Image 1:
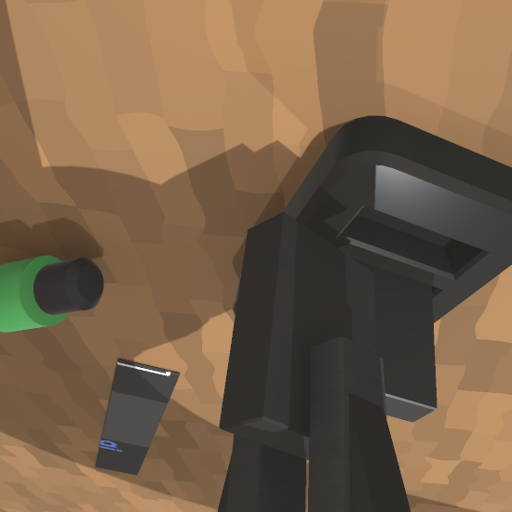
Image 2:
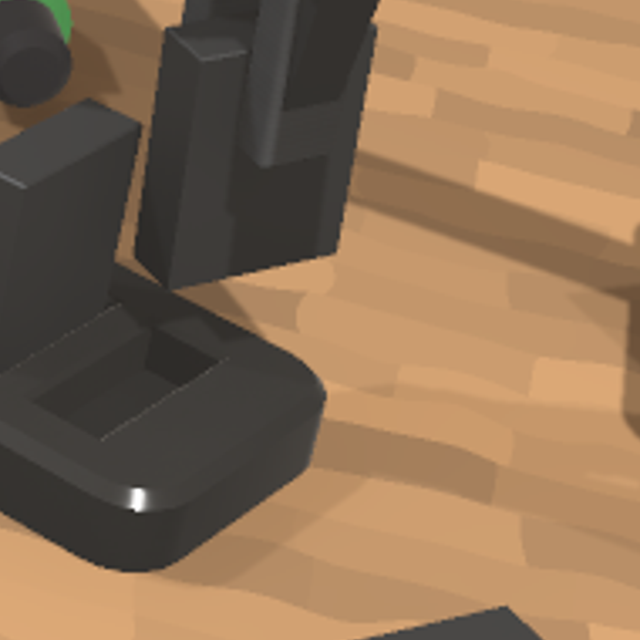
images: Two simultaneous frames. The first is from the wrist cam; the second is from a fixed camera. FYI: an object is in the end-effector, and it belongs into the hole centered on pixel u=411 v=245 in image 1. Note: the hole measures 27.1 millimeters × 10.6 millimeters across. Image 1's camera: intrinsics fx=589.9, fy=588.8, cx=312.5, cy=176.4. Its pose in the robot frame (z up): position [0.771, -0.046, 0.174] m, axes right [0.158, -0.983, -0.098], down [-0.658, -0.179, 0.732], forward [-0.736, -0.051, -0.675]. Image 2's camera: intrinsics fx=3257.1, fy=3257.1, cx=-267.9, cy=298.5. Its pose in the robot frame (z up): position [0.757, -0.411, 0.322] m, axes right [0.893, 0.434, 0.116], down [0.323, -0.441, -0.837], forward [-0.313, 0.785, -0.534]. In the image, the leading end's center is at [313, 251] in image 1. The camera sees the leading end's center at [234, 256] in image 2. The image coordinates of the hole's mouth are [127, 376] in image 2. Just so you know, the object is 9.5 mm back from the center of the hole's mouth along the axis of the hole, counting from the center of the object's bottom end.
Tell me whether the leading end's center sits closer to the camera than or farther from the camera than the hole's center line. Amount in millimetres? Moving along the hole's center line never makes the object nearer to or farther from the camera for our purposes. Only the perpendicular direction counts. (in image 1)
closer, 9 mm

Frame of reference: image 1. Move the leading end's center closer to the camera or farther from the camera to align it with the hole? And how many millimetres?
farther, 9 mm

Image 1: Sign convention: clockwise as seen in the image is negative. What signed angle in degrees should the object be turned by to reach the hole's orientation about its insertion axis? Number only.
25

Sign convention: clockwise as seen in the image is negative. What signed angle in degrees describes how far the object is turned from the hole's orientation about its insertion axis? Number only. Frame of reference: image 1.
-25

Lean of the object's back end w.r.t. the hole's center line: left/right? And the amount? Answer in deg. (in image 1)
right, 3°

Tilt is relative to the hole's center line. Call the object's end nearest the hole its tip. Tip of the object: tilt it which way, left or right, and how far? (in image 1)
3° to the right

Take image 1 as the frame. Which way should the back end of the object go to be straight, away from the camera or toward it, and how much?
Toward the camera, 3 degrees.

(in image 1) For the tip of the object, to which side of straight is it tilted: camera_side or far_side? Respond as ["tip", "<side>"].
["tip", "camera_side"]
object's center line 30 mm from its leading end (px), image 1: [304, 420]
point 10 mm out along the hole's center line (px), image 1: [412, 287]
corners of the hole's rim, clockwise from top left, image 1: [364, 208], [483, 253], [453, 277], [340, 237]
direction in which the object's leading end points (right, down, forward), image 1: [0.05, -0.77, 0.63]
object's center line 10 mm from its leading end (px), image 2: [245, 190]
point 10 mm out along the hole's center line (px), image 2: [142, 309]
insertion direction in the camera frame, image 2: [-0.12, 0.84, 0.53]
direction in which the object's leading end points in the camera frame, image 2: [-0.05, 0.83, 0.56]
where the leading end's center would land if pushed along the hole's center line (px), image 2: [220, 318]
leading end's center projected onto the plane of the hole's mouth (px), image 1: [318, 211]

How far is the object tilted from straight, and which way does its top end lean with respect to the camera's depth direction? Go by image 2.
3 degrees, top end toward the camera

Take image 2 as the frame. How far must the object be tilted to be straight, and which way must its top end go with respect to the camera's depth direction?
3 degrees, top end away from the camera
